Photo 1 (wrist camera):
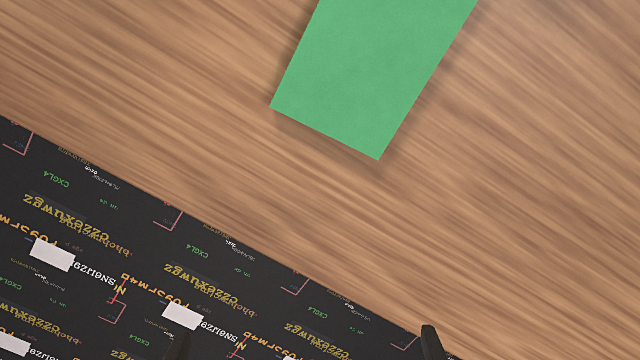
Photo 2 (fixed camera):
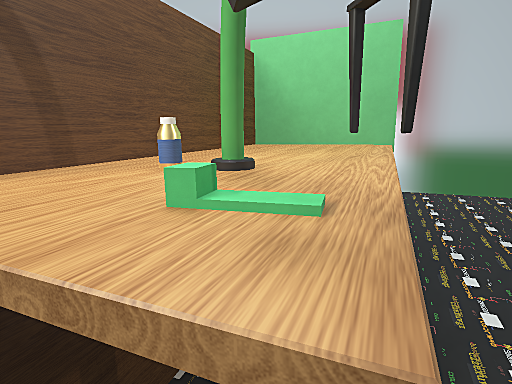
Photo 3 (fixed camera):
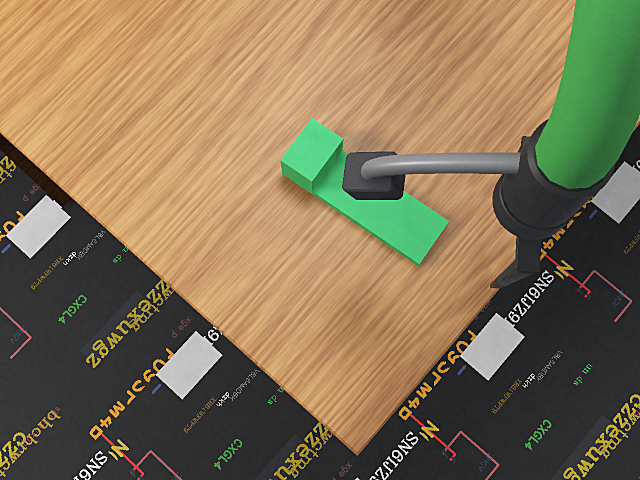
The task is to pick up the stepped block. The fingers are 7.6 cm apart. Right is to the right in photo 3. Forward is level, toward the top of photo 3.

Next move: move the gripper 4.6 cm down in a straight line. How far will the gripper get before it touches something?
All the way
